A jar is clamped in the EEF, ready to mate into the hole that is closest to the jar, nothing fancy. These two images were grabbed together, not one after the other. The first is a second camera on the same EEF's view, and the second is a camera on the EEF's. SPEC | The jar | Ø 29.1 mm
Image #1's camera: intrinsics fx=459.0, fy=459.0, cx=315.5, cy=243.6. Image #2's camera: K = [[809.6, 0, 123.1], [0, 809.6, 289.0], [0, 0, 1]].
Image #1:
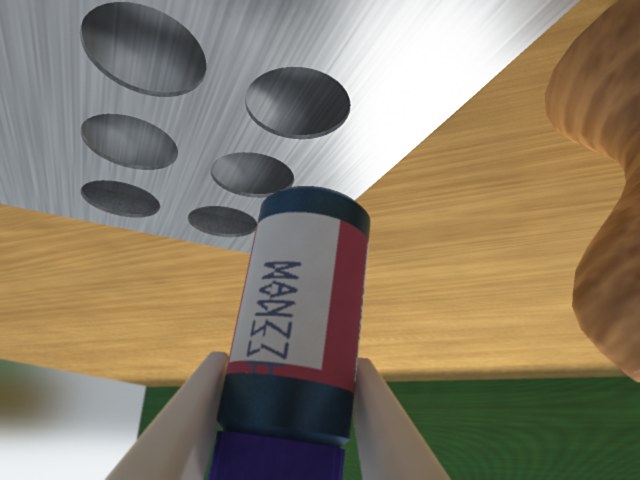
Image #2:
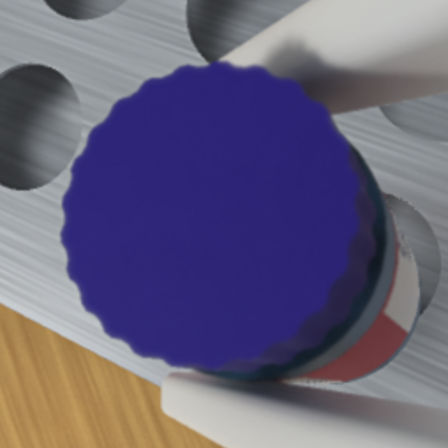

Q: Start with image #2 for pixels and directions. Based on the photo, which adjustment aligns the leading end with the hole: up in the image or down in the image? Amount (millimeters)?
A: Up, 6.5 mm
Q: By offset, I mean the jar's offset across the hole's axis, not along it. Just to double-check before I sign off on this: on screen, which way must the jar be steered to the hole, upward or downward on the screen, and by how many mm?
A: Upward, 6.5 mm
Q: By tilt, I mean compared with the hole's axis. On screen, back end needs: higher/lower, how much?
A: Lower, 6°
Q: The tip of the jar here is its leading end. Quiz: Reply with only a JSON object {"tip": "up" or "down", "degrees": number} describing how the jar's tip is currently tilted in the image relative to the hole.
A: {"tip": "down", "degrees": 6}
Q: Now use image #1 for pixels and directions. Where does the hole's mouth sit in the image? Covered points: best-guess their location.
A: [297, 106]
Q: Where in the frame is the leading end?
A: [316, 211]
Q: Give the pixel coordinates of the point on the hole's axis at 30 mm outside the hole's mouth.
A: [292, 195]
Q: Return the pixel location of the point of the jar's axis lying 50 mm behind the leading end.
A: [286, 409]
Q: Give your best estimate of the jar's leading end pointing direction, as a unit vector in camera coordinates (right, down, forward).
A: [0.13, -0.90, 0.41]
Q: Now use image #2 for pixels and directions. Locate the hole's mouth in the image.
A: [359, 265]
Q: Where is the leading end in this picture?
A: [329, 295]
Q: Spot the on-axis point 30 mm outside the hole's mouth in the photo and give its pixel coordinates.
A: [335, 257]
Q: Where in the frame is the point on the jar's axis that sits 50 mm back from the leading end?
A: [251, 246]
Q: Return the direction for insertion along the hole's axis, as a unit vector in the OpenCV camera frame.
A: [0.40, 0.01, 0.92]
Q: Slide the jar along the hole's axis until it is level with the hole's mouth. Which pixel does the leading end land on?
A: [357, 296]
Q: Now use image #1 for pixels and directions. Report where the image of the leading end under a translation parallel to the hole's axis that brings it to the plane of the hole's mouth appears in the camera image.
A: [319, 108]
